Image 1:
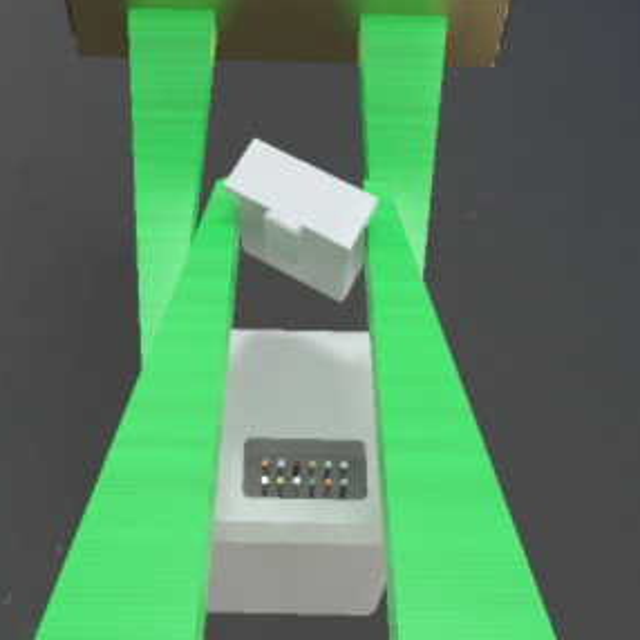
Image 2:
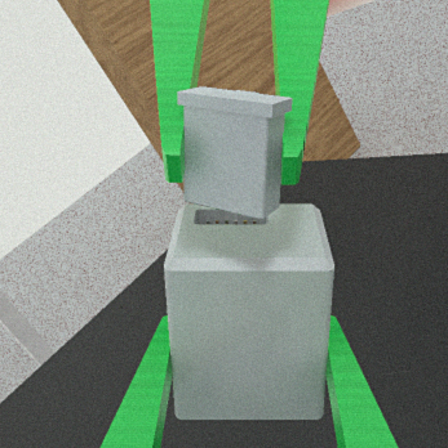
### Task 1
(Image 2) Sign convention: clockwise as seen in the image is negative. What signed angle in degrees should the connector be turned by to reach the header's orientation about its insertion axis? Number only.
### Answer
28

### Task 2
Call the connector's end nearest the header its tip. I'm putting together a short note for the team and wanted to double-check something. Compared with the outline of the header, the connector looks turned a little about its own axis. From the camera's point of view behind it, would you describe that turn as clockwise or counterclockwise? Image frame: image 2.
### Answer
Clockwise

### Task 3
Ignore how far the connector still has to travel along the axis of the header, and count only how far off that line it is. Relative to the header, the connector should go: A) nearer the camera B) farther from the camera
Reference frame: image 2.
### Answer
B

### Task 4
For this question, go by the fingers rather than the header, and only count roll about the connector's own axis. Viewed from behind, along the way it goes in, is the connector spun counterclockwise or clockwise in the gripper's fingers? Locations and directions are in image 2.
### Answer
clockwise

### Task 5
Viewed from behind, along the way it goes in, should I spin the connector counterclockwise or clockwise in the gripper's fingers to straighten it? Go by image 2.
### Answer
counterclockwise

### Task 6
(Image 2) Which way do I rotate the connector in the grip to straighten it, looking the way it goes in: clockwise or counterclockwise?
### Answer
counterclockwise

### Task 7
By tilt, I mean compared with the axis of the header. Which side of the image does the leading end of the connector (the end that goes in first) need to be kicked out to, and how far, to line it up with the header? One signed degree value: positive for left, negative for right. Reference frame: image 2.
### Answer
-2°

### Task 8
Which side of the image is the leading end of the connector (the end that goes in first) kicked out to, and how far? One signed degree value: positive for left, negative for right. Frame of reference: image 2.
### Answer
2°

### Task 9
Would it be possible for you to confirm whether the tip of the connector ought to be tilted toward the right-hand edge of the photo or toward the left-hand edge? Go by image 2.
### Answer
It ought to be tilted toward the right-hand edge.

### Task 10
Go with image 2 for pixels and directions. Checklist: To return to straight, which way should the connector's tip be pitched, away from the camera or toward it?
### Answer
The tip should be pitched 5° away from the camera.
